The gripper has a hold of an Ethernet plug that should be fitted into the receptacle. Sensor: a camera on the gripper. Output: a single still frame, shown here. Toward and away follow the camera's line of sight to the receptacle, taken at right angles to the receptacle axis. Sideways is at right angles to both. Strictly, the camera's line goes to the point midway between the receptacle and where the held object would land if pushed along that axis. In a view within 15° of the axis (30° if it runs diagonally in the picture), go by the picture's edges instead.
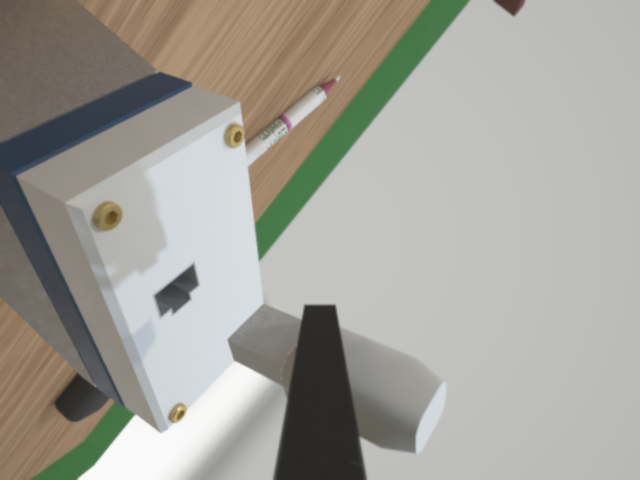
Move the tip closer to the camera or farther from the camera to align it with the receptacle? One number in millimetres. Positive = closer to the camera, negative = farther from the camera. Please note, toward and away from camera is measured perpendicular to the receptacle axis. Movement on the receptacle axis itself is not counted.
-4.1
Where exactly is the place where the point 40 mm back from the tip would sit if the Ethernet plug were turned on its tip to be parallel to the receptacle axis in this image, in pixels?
(420, 431)
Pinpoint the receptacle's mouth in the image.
(177, 289)
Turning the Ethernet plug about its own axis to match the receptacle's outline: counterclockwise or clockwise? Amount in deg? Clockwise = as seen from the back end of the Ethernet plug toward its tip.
0°
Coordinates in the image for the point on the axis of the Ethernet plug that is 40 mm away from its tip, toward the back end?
(422, 413)
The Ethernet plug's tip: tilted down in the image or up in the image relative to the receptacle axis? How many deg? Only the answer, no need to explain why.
down, 4°
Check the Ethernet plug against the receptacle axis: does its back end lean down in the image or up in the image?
up
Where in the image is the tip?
(248, 331)
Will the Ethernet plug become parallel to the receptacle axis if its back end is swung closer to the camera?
no
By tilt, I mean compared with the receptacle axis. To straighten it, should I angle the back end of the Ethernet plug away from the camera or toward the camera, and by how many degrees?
Away from the camera, 7 degrees
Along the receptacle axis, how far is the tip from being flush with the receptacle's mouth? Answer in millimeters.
24.1 mm
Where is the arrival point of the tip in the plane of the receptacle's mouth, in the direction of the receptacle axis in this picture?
(168, 284)
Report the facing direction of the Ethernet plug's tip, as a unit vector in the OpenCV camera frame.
[-0.82, -0.26, 0.51]
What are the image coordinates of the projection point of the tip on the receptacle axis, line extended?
(255, 335)
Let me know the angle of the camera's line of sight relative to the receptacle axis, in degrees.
54°
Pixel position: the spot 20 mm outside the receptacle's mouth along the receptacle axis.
(241, 327)
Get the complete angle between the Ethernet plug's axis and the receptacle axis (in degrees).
8°
